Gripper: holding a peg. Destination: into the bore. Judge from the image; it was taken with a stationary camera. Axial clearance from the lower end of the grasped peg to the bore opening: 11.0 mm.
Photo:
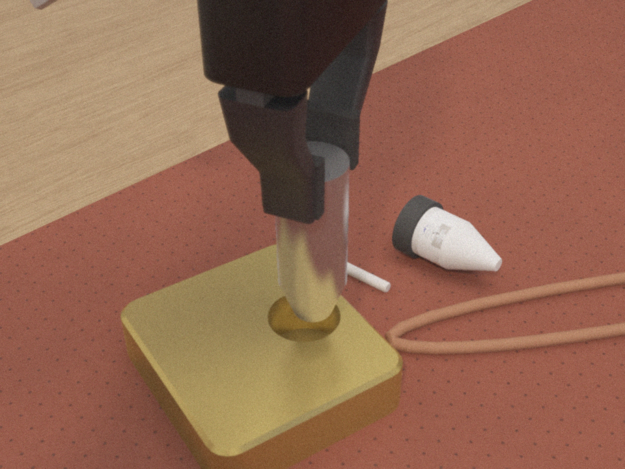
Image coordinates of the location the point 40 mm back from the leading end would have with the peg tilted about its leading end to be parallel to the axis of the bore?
(312,233)
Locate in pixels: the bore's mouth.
(304,316)
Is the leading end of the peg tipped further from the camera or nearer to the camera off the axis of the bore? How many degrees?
0 deg
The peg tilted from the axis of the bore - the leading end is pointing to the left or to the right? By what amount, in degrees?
0 deg
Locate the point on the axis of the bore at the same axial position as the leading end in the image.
(303,297)
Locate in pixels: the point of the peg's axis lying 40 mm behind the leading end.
(312,233)
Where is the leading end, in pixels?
(312,308)
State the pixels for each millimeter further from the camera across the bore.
1.6
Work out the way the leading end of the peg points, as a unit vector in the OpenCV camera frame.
[0.01, 0.79, 0.62]
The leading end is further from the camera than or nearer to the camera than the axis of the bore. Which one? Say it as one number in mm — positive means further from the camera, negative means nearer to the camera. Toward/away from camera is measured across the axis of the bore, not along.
-7
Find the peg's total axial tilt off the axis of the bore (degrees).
0 deg
